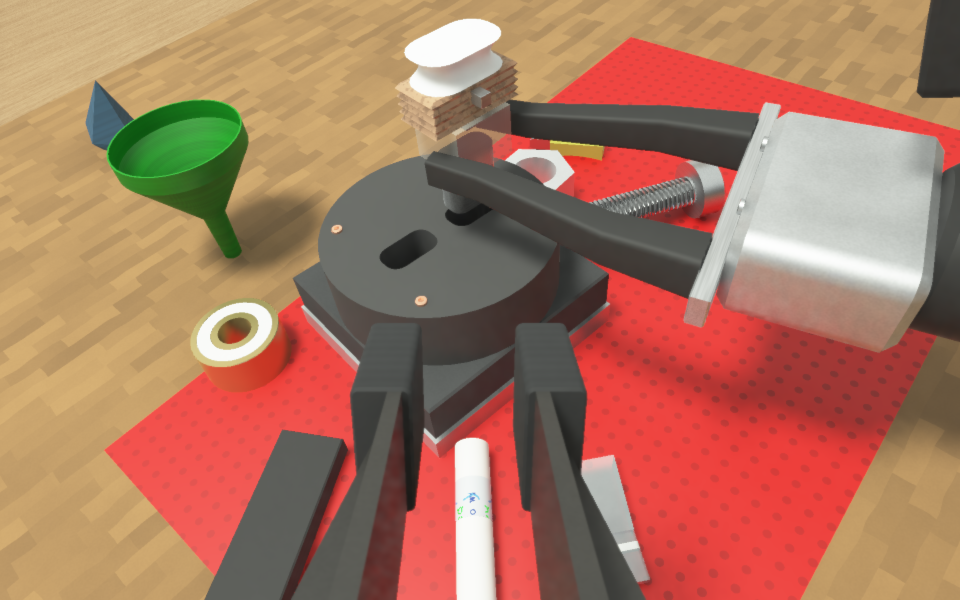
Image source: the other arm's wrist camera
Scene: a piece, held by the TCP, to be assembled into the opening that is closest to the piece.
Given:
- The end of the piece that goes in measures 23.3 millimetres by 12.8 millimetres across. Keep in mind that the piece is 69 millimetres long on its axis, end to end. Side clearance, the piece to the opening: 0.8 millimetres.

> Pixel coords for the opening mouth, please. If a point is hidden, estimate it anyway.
[472, 207]
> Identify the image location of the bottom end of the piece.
[470, 197]
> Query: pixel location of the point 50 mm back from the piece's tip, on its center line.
[458, 91]
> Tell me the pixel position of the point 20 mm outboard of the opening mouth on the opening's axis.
[468, 170]
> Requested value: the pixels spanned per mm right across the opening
2.3
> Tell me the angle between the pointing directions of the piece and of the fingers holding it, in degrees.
90°
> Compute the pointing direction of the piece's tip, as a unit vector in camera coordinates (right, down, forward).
[0.09, 0.66, 0.75]
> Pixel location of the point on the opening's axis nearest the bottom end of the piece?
[471, 198]
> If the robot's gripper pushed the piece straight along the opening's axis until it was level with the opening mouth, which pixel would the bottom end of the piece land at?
[471, 207]
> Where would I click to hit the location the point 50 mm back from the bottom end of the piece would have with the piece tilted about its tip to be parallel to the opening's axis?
[458, 91]
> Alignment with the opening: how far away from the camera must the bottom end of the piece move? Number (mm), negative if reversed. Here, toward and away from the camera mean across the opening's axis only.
-0.5
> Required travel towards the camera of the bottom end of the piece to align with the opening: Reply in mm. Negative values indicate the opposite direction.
0.5
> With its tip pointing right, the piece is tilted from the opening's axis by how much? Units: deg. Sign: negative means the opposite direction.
0
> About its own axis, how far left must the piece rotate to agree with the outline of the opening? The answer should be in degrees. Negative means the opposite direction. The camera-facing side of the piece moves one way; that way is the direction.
0
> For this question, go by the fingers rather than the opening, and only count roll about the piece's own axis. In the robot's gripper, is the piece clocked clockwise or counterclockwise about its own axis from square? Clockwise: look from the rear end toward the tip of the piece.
clockwise
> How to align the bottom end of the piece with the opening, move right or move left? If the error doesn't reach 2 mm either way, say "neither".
neither
